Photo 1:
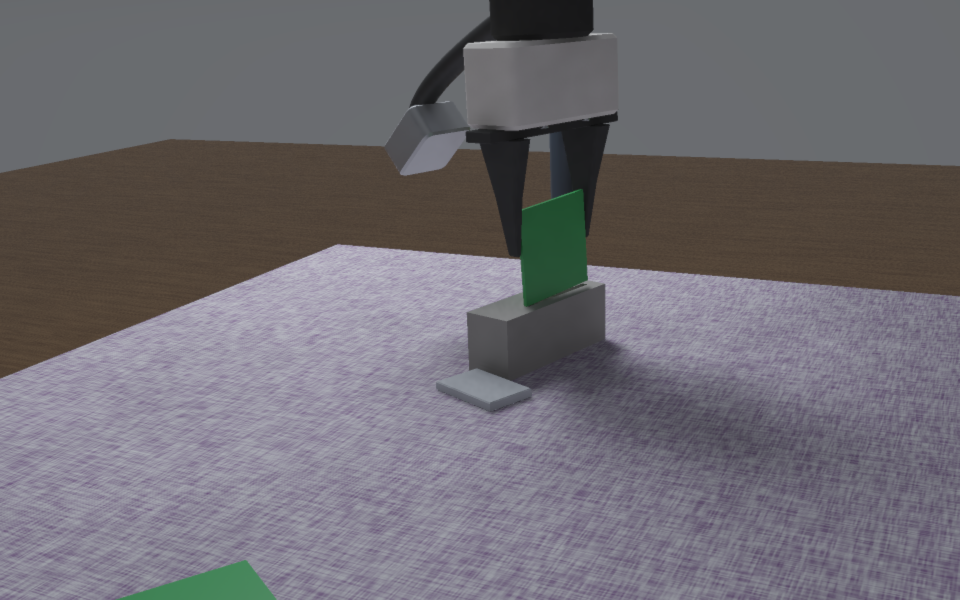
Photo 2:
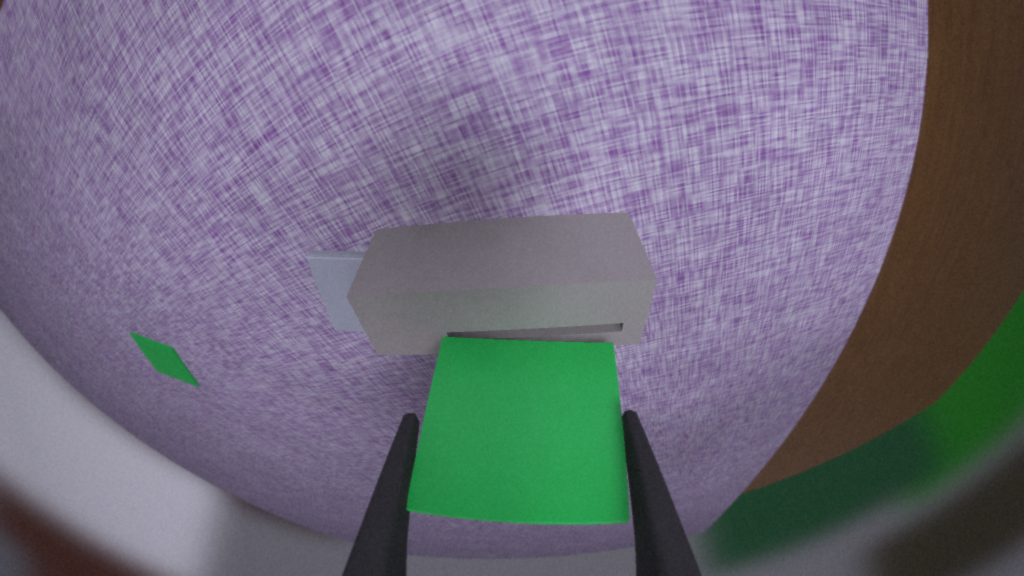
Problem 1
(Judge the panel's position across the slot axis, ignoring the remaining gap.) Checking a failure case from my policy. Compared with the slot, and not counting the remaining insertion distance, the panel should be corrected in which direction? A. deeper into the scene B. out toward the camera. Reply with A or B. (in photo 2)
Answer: B
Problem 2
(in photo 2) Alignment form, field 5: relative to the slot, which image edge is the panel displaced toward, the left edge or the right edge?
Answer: Left edge
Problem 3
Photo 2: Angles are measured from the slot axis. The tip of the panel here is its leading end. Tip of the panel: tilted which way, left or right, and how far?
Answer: 4° to the right
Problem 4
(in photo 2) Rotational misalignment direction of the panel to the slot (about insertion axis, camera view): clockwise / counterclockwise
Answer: clockwise
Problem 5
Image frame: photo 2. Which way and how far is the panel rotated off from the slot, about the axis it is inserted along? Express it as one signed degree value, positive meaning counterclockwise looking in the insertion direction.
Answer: -3°
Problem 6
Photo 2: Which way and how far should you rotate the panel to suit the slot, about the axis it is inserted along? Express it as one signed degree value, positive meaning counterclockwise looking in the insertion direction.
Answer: +3°
